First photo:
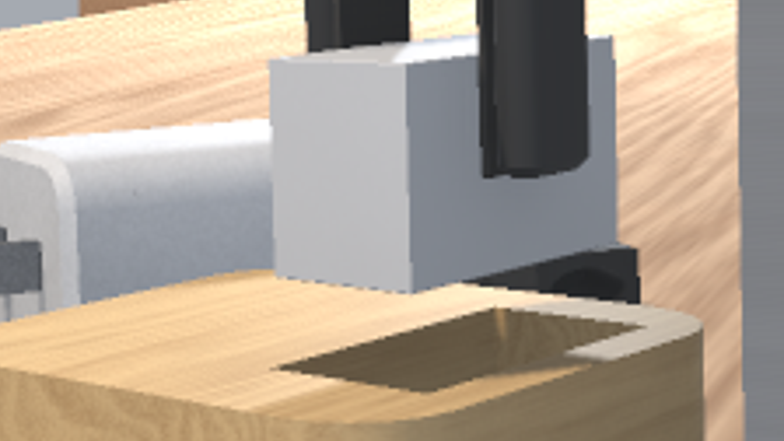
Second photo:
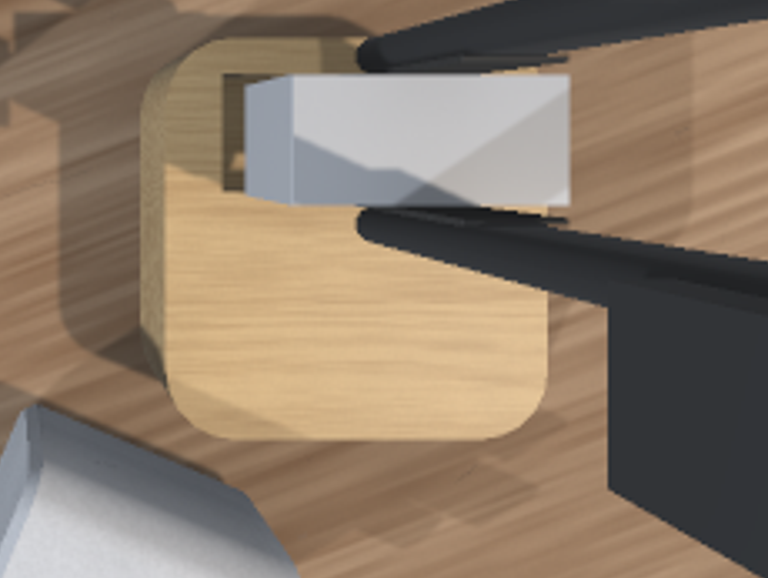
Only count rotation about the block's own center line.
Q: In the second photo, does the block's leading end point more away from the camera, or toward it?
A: away
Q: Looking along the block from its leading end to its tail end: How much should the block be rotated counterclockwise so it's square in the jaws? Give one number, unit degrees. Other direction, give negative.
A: 0.0
